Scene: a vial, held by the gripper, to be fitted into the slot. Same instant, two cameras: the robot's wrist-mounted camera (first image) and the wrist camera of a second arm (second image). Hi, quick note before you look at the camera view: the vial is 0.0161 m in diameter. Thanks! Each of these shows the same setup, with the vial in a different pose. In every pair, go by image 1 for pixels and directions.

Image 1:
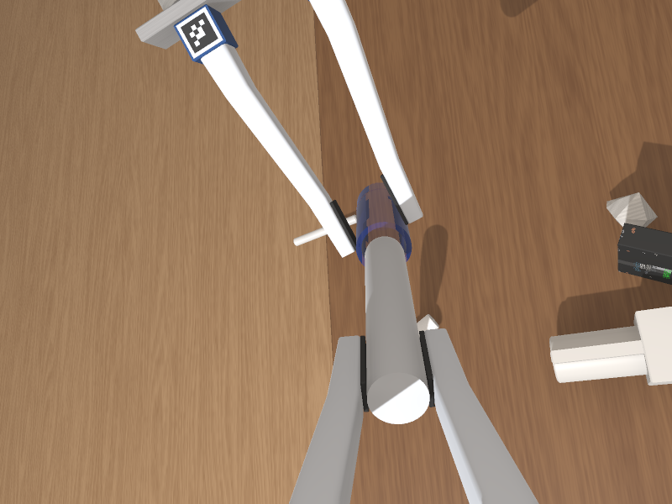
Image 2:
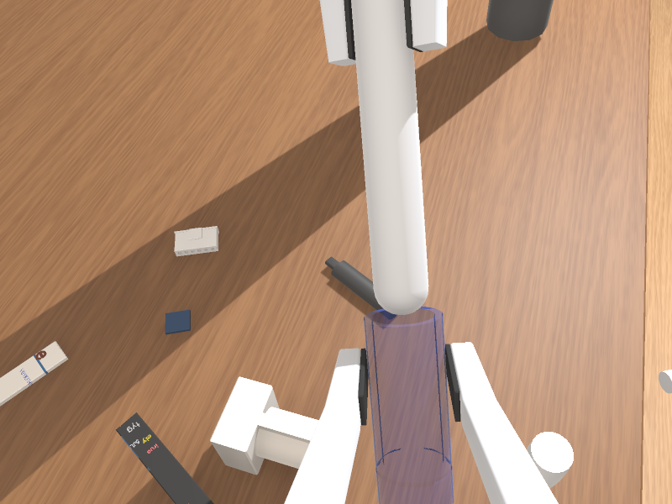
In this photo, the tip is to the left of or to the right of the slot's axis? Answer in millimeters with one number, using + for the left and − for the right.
0
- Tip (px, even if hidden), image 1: [383, 248]
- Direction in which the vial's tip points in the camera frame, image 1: [0.04, -0.39, 0.92]

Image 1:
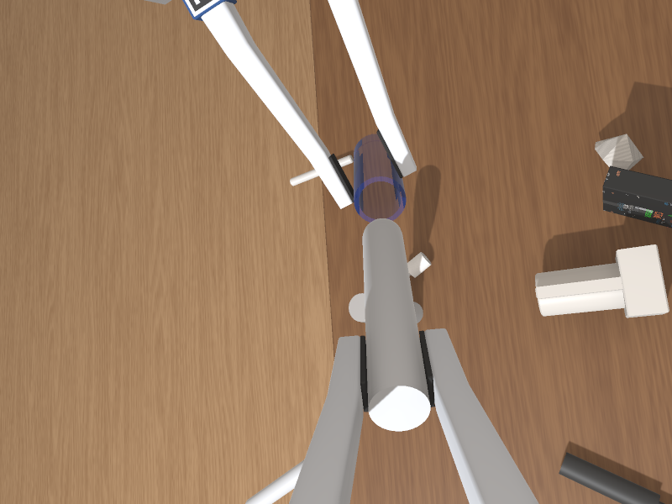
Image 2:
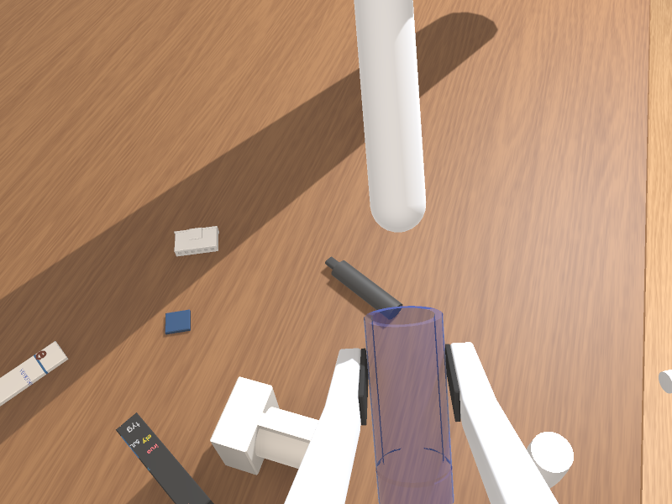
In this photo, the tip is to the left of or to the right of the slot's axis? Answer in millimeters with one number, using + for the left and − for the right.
0
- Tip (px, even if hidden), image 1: [381, 229]
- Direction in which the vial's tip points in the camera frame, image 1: [0.02, -0.50, 0.87]

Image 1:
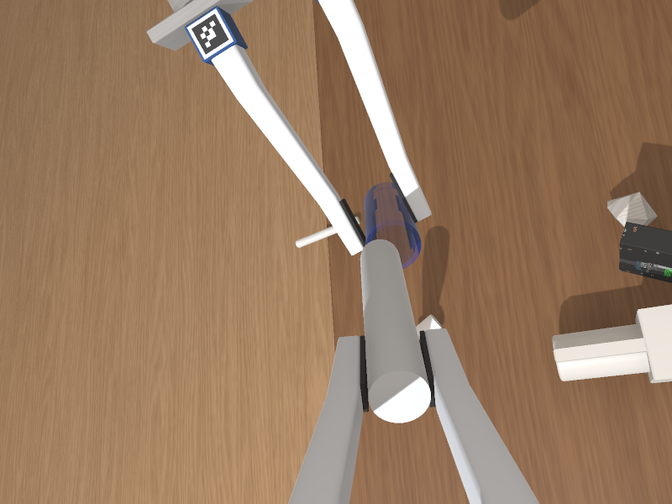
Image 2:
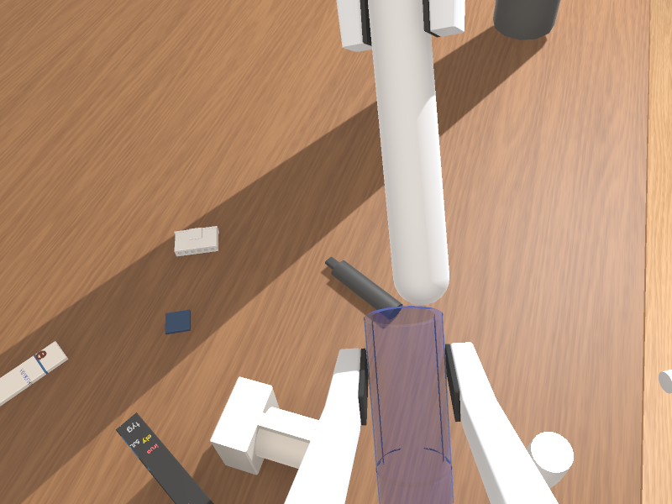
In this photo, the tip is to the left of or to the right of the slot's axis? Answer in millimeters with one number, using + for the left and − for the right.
+6
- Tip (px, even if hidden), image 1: [378, 251]
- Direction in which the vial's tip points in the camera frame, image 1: [0.02, -0.37, 0.93]
